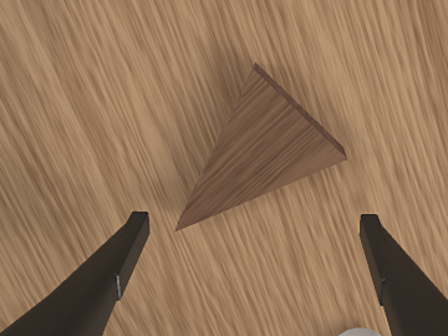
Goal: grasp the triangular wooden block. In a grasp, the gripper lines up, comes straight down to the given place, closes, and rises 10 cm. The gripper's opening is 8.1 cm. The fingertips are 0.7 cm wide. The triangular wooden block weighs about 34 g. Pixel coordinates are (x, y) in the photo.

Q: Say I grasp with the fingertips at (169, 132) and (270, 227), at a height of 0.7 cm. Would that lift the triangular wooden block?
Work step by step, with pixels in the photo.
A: Way in: clear.
The fingers overlap it by 0.9 cm from their tips.
Width at the pads: 2.9 cm
Once gripped, the pads press on it about 20° from head-on.
Weight: about 34 g
Center of mass: (257, 150), 2.9 cm horizontally from the middle of where it's gripped
The pads can hold that.
Answer: Yes.
